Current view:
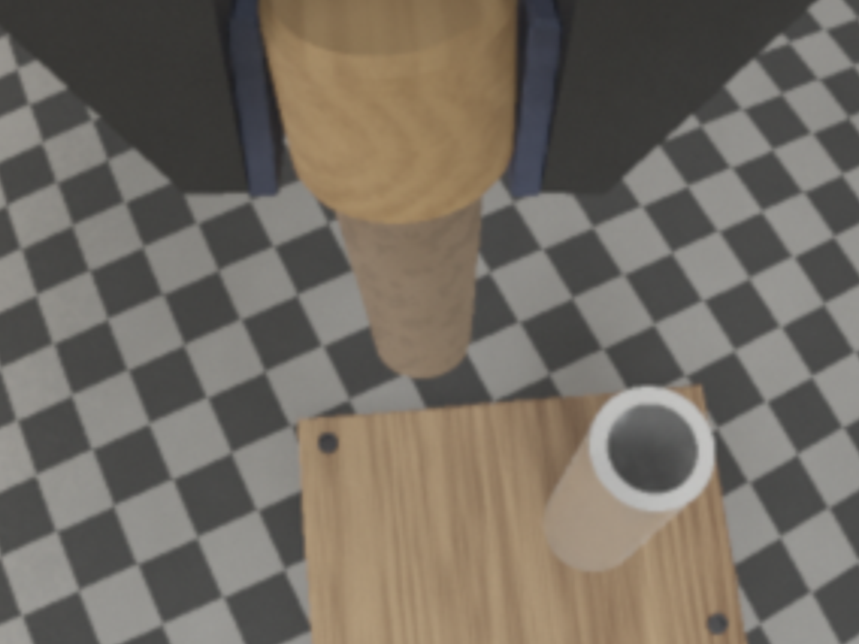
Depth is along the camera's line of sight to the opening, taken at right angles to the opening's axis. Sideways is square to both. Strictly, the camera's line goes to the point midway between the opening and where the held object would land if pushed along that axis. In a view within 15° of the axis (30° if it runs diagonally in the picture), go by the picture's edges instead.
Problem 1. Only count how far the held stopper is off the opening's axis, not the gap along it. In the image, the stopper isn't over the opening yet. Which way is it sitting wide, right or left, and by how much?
Left, 30.2 mm
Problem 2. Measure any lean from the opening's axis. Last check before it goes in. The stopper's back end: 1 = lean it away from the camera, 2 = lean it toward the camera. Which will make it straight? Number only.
2
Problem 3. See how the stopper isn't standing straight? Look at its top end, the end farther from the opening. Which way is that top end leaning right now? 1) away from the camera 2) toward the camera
1
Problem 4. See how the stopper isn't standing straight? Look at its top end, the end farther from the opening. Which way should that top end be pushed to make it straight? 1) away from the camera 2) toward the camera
2
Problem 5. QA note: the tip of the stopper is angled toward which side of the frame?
Right
